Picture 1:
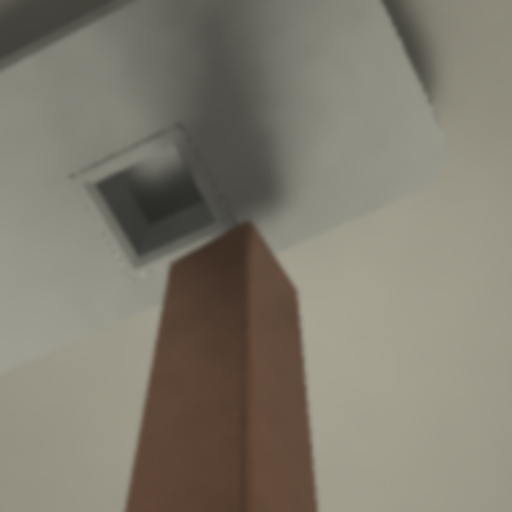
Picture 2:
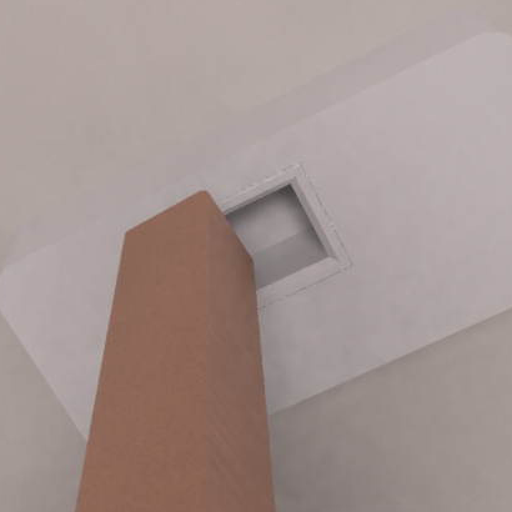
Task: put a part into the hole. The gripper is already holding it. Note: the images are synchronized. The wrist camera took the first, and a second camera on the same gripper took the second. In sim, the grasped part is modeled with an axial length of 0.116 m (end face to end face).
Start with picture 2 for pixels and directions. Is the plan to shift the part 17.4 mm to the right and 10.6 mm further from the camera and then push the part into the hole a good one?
No. Swing the part's rear end 2.6° to the right, pivoting on its tip. Turn it 4.1° clockwise, as seen from its rear end. Then make that move, and slide it straight in.
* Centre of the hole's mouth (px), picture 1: (154, 205)
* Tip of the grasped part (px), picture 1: (233, 280)
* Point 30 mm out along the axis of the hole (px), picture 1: (133, 266)
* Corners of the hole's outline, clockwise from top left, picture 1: (92, 186), (172, 147), (216, 225), (137, 261)
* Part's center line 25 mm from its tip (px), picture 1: (231, 341)
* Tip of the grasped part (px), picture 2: (189, 249)
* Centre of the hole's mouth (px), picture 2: (270, 243)
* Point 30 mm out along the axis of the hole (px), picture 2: (285, 309)
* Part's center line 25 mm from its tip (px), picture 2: (186, 311)
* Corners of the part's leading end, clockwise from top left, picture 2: (121, 234), (205, 187), (256, 264), (173, 308)
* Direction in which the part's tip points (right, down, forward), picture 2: [0.04, -0.35, 0.94]
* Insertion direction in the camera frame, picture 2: [0.00, -0.33, 0.94]
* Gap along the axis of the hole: 19.3 mm
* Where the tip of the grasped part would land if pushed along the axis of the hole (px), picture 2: (186, 211)
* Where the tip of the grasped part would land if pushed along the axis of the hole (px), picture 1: (239, 240)
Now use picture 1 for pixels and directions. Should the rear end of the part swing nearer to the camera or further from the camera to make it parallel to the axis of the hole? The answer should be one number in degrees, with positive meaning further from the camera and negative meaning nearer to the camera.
+1.5
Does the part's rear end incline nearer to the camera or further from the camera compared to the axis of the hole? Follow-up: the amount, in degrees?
1.5° nearer
